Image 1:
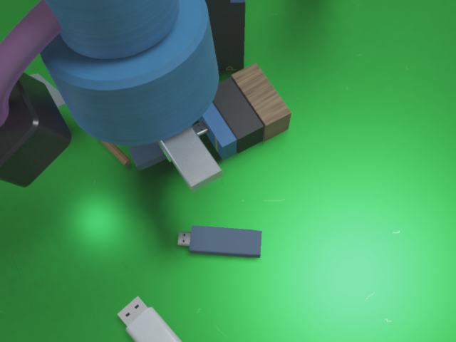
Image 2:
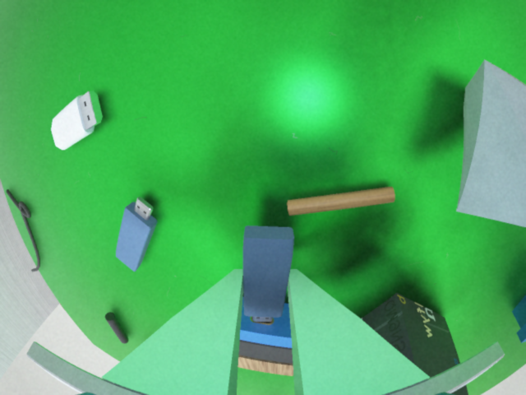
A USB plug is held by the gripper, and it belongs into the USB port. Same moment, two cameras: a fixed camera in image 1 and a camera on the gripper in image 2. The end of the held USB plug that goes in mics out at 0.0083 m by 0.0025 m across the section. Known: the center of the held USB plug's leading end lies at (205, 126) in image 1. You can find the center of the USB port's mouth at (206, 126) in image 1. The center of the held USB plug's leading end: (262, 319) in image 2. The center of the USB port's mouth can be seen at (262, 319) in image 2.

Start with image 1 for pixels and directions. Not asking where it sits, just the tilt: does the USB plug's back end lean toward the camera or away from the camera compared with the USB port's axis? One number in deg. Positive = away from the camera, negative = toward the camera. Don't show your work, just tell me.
1
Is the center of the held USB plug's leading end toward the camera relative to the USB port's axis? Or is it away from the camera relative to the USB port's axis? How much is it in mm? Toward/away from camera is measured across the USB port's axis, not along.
0.2 mm toward
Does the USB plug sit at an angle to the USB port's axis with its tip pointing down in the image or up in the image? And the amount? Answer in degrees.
2 degrees down
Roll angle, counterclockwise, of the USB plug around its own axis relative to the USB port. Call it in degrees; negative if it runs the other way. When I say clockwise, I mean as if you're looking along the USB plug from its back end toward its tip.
11
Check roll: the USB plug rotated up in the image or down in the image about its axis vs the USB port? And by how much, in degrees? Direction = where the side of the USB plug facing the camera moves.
11 degrees up
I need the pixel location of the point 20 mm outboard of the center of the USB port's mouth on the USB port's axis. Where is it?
(176, 141)
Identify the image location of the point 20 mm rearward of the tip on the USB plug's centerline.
(174, 140)
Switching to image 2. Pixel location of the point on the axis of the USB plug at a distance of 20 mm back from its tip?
(264, 291)
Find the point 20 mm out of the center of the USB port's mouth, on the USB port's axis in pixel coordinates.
(262, 290)
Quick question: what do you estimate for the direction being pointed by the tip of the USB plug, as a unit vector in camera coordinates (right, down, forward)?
[-0.05, 0.89, 0.45]
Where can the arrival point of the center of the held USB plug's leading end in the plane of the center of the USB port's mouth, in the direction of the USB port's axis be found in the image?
(262, 320)
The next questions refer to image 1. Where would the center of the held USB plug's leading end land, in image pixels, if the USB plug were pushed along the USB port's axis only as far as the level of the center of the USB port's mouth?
(205, 126)
